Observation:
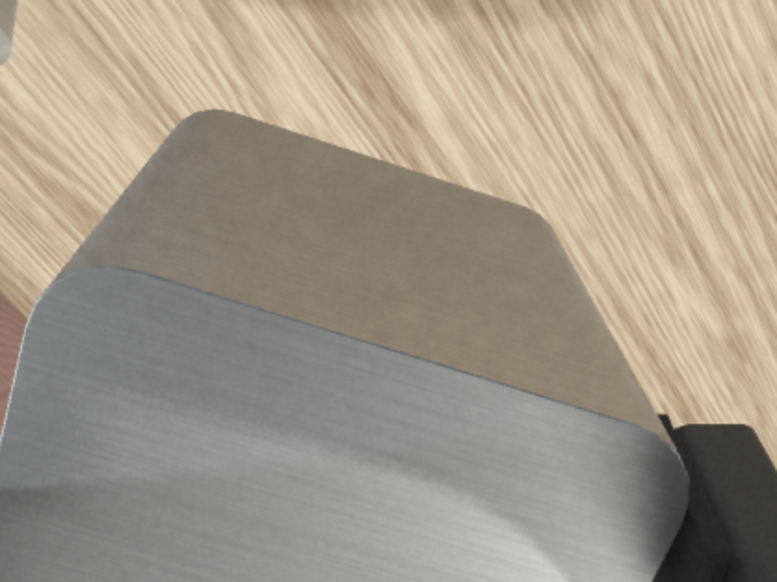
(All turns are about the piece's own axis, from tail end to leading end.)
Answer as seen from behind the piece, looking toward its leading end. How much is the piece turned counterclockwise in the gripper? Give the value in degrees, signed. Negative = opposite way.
-17.5
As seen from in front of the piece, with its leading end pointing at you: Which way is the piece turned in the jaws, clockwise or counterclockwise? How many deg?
Counterclockwise, 17.5°
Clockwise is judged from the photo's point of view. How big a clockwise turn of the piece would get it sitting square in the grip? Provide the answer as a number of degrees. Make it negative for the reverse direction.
-17.5
